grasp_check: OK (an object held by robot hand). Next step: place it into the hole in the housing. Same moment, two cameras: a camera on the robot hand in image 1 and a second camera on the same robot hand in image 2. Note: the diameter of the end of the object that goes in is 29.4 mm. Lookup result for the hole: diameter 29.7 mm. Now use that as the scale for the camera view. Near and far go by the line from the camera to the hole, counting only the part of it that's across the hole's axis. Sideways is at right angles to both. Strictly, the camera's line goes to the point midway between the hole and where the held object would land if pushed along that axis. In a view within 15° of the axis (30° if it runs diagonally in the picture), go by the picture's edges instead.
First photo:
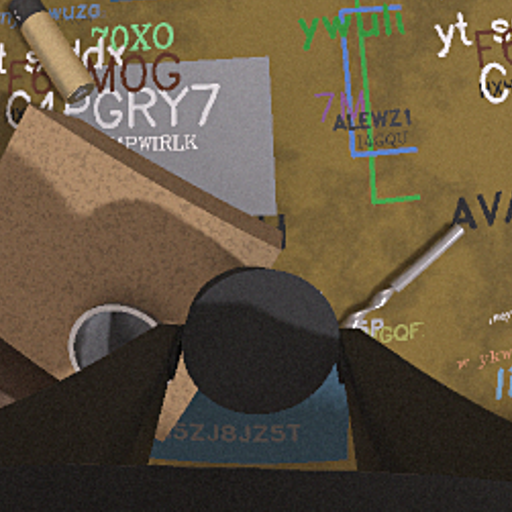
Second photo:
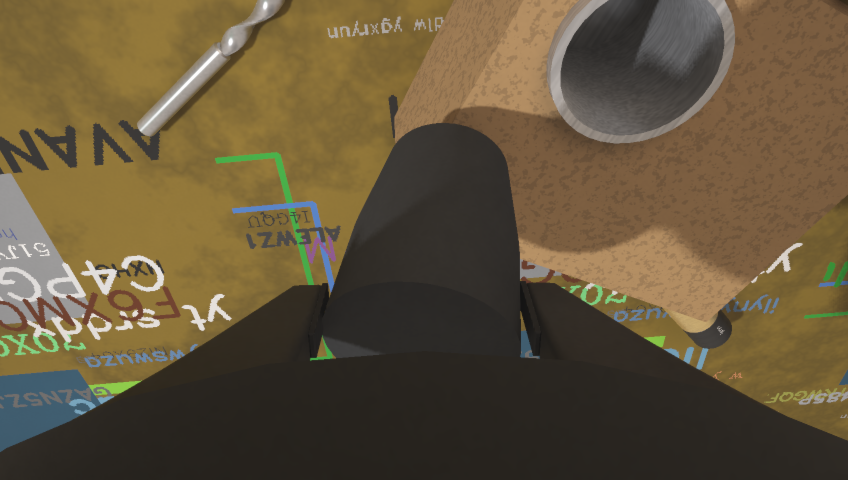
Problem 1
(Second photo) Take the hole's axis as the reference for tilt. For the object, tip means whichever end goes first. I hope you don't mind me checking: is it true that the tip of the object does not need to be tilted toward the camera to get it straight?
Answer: Yes

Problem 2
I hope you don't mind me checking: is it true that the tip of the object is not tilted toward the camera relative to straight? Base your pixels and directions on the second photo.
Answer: No

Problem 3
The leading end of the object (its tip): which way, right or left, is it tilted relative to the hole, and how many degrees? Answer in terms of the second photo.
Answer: Right, 13°

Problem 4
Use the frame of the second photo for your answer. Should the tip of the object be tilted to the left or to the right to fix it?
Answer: The tip should be tilted to the left.

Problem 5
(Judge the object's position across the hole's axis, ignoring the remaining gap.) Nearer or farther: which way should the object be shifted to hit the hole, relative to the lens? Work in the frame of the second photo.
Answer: Nearer

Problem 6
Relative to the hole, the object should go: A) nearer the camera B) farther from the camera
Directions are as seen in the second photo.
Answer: A
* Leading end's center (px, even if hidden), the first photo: [241, 312]
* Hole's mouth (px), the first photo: [119, 355]
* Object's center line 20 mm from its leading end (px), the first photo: [249, 325]
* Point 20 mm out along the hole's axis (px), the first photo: [95, 379]
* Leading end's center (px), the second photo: [447, 171]
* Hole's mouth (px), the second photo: [641, 65]
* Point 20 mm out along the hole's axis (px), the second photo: [679, 121]
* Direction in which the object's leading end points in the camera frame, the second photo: [0.14, -0.74, 0.66]
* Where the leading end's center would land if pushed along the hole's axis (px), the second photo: [446, 160]
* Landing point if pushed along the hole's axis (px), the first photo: [242, 308]
